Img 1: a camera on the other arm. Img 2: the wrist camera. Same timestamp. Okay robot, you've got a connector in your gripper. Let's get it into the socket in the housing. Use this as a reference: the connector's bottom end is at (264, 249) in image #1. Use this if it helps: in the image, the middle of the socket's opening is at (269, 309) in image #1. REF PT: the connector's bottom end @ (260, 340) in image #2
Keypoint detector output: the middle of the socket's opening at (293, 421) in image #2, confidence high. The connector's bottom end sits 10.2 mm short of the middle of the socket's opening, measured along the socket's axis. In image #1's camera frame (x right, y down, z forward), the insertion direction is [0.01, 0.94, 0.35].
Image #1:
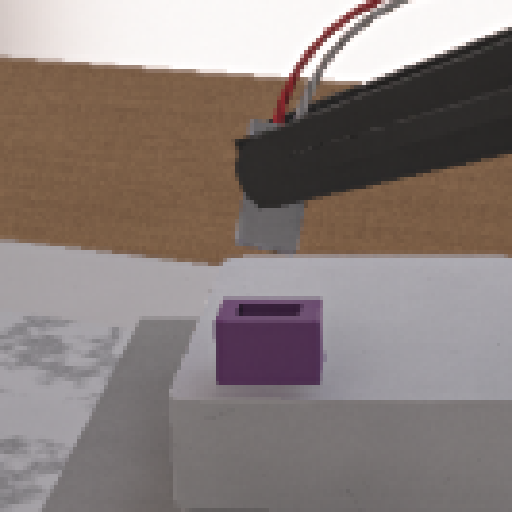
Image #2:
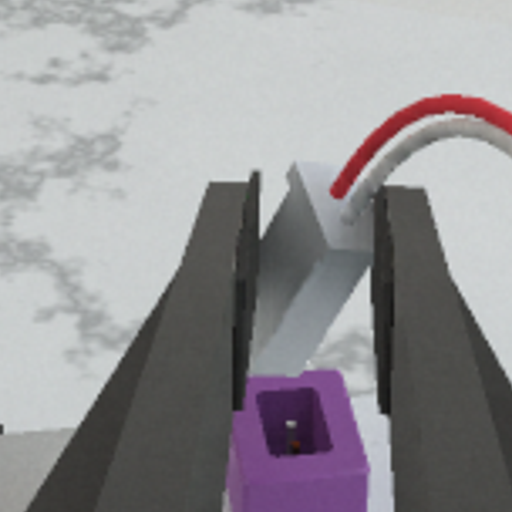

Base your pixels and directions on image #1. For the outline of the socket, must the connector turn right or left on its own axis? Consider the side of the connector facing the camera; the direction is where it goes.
left

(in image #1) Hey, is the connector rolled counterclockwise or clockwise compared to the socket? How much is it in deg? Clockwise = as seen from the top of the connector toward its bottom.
counterclockwise, 10 degrees

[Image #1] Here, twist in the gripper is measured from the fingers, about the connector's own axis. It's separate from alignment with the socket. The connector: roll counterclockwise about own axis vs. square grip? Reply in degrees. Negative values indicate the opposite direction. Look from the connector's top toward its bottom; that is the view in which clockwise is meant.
19

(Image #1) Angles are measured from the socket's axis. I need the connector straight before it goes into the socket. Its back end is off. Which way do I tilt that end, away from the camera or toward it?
Toward the camera.

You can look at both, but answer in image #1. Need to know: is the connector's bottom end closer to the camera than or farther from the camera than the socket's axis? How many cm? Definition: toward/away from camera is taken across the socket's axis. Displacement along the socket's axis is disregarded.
closer, 0.3 cm

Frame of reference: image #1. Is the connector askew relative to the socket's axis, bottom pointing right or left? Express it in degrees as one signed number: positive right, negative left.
-12

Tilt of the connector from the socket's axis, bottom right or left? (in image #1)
left
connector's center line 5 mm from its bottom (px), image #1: (270, 215)
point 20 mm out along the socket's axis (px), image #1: (265, 178)
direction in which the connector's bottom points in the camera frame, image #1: [-0.18, 0.98, 0.01]
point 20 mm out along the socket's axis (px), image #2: (299, 251)
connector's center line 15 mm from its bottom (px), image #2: (327, 229)
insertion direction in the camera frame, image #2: [-0.04, 0.82, 0.58]
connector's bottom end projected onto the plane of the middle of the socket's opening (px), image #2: (259, 424)
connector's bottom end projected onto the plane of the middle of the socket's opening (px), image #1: (266, 315)

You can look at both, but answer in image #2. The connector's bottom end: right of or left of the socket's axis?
left

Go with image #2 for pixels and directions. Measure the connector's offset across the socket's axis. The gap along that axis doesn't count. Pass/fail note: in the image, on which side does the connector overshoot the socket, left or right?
Left
